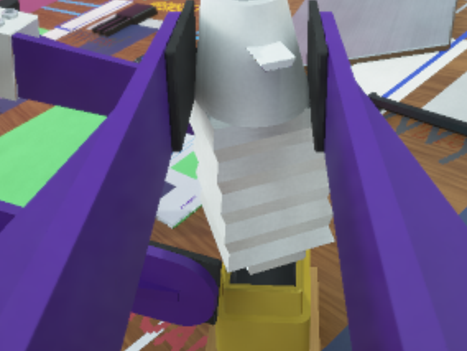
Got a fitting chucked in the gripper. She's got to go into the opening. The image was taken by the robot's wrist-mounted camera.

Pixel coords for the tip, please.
(264, 241)

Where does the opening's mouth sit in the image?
(265, 253)

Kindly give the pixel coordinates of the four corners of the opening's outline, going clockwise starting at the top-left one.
(240, 225), (294, 227), (293, 284), (231, 282)

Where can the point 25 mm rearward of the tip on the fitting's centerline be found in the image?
(256, 151)

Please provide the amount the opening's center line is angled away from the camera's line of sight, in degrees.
49

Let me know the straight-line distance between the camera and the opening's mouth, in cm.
16.0 cm

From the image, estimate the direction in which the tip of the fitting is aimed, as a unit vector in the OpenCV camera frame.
[0.07, 0.92, 0.39]

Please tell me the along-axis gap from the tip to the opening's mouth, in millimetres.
8.7

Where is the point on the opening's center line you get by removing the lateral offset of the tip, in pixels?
(265, 225)

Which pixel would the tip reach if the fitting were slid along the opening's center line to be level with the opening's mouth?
(265, 269)

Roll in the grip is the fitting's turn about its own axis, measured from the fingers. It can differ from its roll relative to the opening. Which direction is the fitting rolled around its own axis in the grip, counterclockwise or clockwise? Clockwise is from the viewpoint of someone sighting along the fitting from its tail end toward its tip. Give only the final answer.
counterclockwise

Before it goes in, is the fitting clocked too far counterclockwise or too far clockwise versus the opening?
counterclockwise

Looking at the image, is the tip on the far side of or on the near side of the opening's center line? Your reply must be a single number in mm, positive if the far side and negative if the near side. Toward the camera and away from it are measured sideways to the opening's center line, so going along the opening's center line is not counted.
-5.8

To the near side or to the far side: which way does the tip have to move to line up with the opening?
far side

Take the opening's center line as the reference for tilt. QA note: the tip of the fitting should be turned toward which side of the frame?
Left

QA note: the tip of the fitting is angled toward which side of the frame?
Right

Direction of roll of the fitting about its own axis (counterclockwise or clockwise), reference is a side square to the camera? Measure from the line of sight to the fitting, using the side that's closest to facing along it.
counterclockwise
